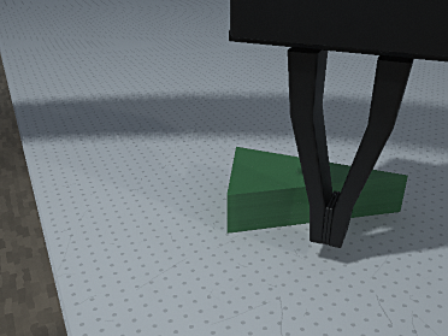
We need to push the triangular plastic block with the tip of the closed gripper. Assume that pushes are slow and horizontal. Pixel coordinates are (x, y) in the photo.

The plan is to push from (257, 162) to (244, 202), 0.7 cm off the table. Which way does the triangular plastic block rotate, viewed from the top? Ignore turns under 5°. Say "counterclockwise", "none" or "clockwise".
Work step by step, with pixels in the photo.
In the photo, it goes mostly down.
The center of mass is at (288, 189). Projected to the push's height, it's at (287, 198).
The push's line passes left of the center of mass.
Pushing down, left of the center of mass, turns it counterclockwise.
Answer: counterclockwise
